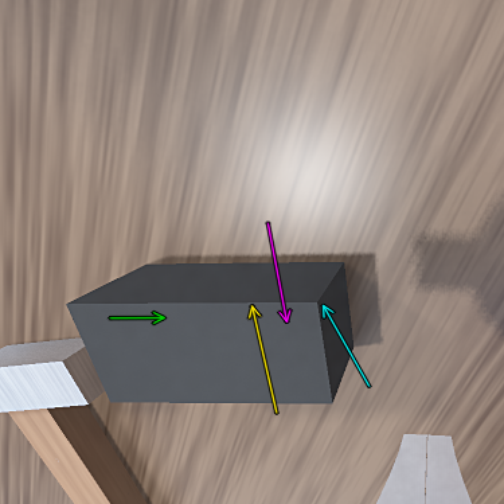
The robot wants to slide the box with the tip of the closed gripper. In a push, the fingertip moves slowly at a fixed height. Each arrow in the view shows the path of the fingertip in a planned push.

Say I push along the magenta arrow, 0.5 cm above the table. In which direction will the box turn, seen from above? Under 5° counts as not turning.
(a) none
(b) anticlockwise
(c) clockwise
c
